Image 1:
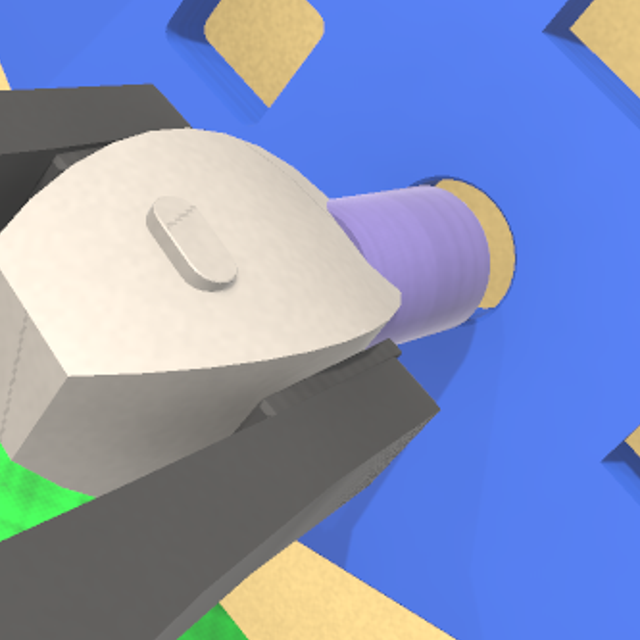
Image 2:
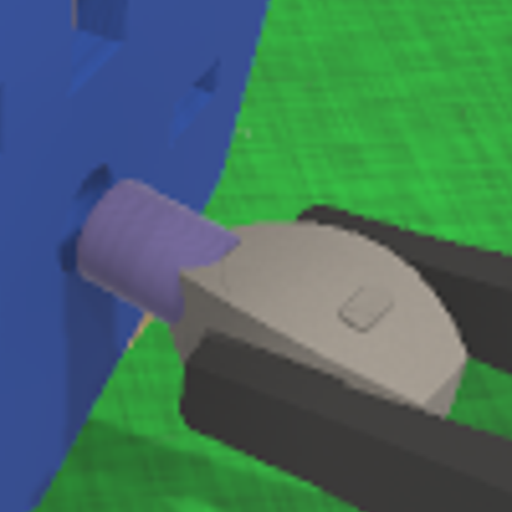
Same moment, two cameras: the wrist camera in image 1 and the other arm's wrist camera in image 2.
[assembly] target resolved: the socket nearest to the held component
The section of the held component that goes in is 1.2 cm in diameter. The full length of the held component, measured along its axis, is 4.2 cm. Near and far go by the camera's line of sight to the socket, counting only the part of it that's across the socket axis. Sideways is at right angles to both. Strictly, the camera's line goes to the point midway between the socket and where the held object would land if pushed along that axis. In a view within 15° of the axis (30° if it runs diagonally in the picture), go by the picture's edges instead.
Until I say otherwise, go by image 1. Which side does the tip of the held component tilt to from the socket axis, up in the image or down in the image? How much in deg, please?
down, 6°
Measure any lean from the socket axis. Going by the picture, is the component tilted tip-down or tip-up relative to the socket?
tip-down
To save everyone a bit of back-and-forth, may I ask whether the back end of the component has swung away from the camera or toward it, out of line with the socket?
Away
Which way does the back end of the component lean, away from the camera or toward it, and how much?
Away from the camera, 7 degrees.
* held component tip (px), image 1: [433, 257]
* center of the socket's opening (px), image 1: [446, 251]
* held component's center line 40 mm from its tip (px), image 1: [24, 349]
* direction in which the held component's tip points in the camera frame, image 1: [0.59, -0.09, 0.80]
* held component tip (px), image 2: [106, 227]
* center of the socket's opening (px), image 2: [87, 220]
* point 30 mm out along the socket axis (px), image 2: [338, 311]
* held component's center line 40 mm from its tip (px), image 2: [421, 401]
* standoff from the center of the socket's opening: 2.4 mm
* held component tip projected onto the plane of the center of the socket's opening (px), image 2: [87, 220]
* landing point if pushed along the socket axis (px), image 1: [446, 252]
